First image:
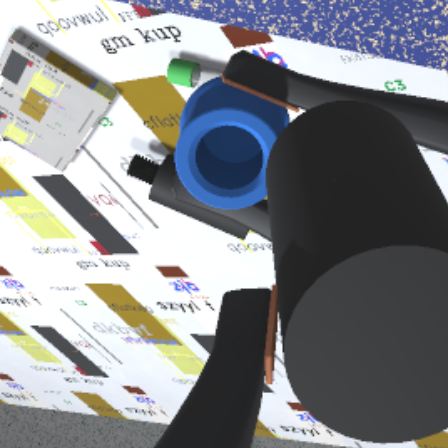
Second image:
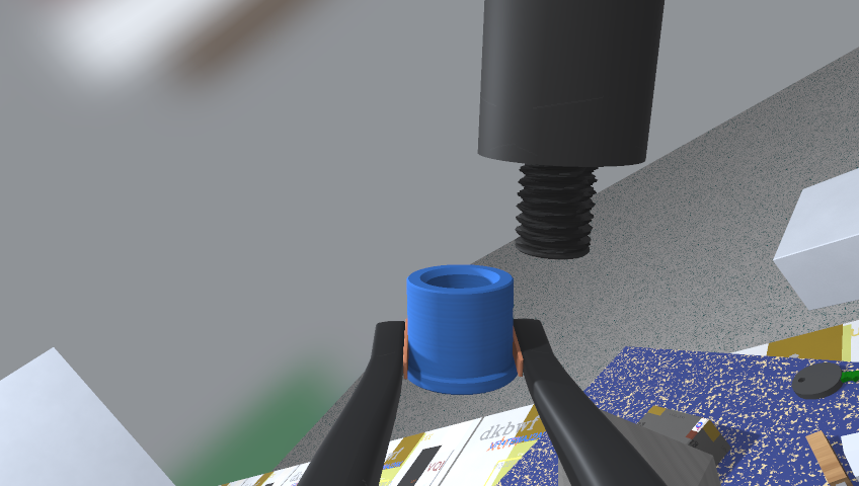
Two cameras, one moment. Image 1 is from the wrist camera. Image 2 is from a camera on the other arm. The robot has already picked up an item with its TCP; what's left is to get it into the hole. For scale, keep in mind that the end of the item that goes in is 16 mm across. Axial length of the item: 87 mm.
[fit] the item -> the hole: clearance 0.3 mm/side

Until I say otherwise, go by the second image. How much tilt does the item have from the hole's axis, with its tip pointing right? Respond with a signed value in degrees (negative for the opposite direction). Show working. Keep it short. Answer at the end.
Tip at (551,249)
30 mm back along its center line: (563,102)
If it were straight, that would be at (555,102)
The difference has a component of 6.8 px right
At about 5.17 px/mm, that's 6.8 / 5.17 = 1.3 mm
Its back end leans asin(1.3 / 30) = 2° that way, so its tip points left
=> -2

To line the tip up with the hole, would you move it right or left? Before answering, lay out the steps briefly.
Tip at (551,249), hole at (459,277)
Gap along the axis ≈ 10.9 mm
Pushed straight in, it lands at (550,299)
Its miss has a component of 90.1 px right
Scale that way ≈ 4.39 px/mm
Offset = 90.1 / 4.39 = 20.5 mm
=> left

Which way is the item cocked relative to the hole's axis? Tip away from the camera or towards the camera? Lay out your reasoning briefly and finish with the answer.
Tip at (551,249)
30 mm back along its center line: (563,102)
If it were straight, that would be at (555,102)
The difference has a component of 0.9 px towards the camera
At about 0.5 px/mm, that's 0.9 / 0.5 = 1.8 mm
Its back end leans asin(1.8 / 30) = 3° that way, so its tip points away from the camera
=> away

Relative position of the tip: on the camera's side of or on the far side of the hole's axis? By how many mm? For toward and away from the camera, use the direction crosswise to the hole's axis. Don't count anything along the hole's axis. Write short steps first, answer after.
The second image: tip at (551,249), hole at (459,277)
The first image: tip at (334,143), hole at (228,160)
Let g be the gap along the axis, d the offset away from the second image's camera, and s the offset to the right in the second image
s ≈ 20.6 mm
In the second image it looks 5.8 mm out along the axis: 0.96 g + 0.26 d - 0.02 s = 5.8
In the first image it looks 22.6 mm across the axis (right is positive): -0.94 d + 0.35 s = 22.6
Solving: g = 10.9 mm, d = -16.4 mm
=> camera's side, 16.4 mm
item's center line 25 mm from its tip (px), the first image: (346,185)
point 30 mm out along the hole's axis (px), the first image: (218,210)
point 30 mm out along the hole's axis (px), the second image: (459,153)
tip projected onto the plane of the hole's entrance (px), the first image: (332,128)
